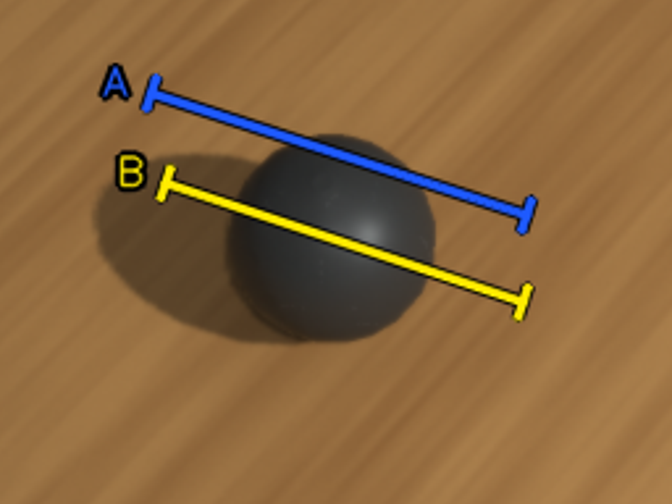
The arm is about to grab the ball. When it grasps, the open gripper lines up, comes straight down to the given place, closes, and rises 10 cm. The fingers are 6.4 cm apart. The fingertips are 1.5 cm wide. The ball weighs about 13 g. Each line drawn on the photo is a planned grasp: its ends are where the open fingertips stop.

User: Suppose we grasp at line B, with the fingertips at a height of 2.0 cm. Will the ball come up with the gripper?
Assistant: Yes
